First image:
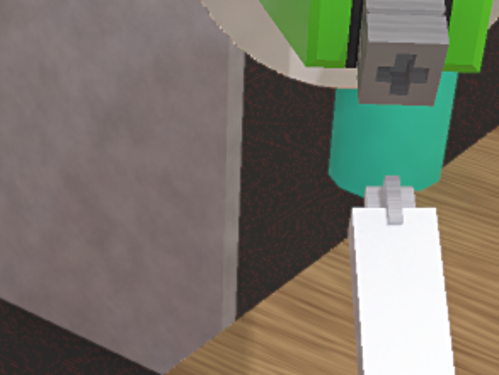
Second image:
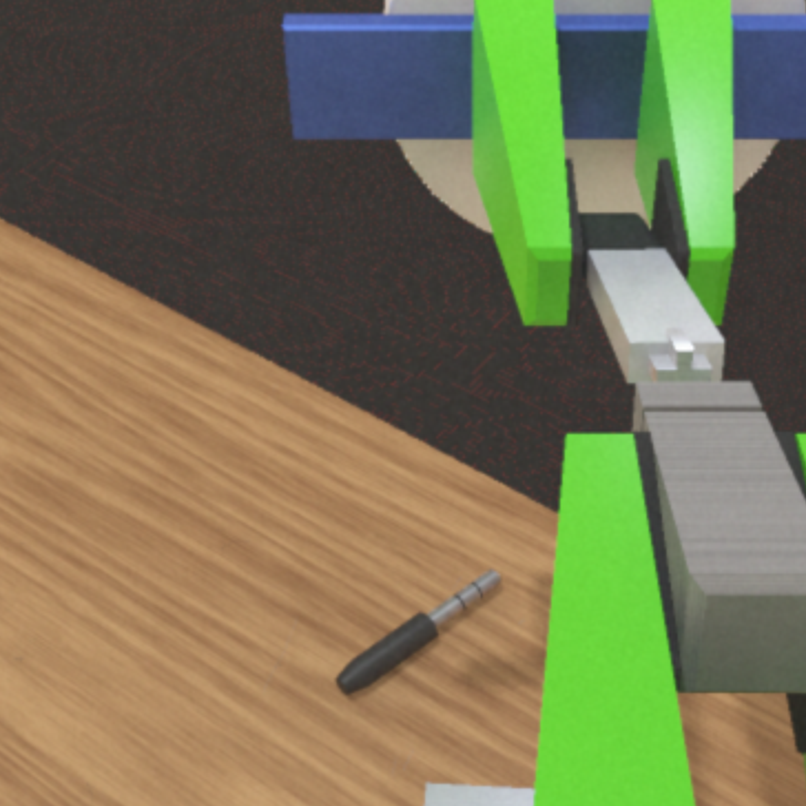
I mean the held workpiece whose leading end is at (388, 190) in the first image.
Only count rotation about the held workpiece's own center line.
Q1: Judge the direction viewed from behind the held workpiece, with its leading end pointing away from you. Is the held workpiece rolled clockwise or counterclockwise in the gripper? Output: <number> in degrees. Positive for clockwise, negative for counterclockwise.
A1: 0
